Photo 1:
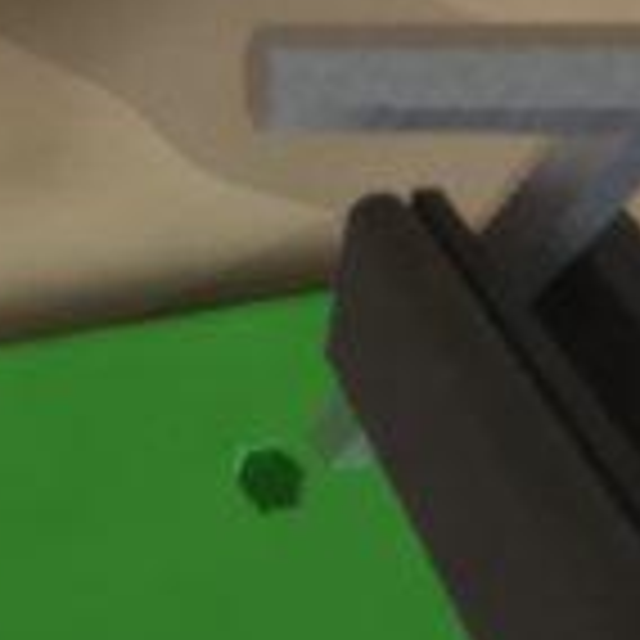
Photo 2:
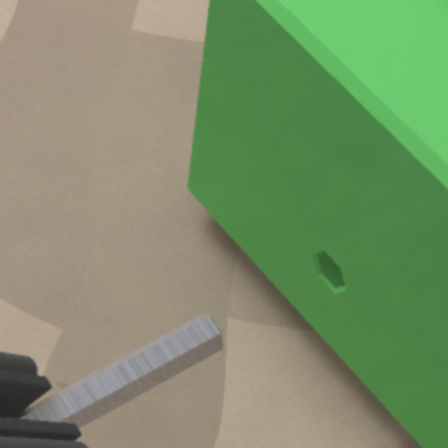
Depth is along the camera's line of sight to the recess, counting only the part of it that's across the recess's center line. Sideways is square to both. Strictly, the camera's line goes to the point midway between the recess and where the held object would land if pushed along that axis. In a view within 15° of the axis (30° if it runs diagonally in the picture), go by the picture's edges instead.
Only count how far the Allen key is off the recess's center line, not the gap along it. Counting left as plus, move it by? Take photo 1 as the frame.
0.7 mm

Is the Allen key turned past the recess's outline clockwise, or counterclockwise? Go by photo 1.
clockwise

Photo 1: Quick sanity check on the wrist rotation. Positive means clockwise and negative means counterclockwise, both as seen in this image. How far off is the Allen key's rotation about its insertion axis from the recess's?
9°

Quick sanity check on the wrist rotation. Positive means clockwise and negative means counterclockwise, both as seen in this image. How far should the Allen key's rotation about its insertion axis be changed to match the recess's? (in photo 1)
-9°

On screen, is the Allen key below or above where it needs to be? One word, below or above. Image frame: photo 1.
below

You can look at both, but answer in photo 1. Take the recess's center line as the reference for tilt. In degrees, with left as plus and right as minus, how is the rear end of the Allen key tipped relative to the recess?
-3°

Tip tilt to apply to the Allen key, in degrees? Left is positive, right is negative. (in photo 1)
-3°

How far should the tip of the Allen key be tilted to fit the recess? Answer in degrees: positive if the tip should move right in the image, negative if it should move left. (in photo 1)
+3°
